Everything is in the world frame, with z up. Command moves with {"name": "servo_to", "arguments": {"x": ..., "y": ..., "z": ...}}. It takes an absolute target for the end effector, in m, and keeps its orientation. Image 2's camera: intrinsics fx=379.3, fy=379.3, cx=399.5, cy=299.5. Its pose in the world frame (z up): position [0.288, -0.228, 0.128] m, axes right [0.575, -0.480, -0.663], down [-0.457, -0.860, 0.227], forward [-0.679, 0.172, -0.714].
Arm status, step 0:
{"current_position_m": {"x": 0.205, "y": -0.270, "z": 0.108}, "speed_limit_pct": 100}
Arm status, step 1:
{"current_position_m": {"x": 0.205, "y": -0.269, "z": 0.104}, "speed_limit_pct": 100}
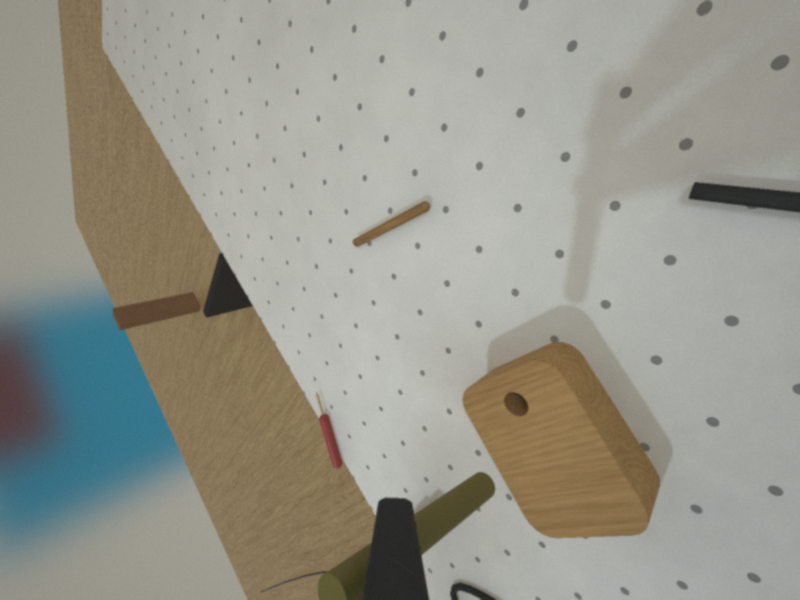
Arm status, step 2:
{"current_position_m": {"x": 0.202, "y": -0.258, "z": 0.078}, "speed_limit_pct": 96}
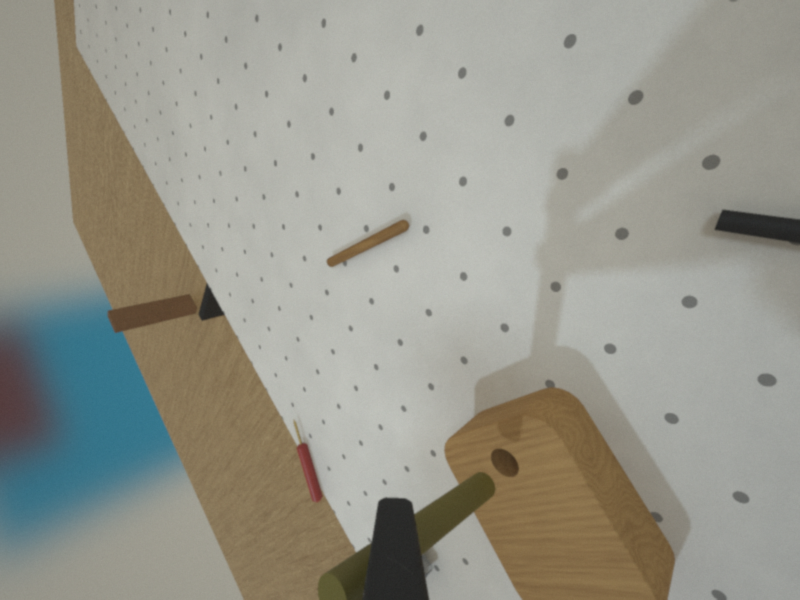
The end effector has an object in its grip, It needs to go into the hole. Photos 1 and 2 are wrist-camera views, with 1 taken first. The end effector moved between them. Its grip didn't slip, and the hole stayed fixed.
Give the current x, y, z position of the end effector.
{"x": 0.202, "y": -0.258, "z": 0.078}
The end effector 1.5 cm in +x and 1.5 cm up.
{"name": "servo_to", "arguments": {"x": 0.217, "y": -0.258, "z": 0.093}}
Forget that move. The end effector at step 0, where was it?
{"x": 0.205, "y": -0.270, "z": 0.108}
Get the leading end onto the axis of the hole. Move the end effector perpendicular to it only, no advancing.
{"name": "servo_to", "arguments": {"x": 0.201, "y": -0.259, "z": 0.078}}
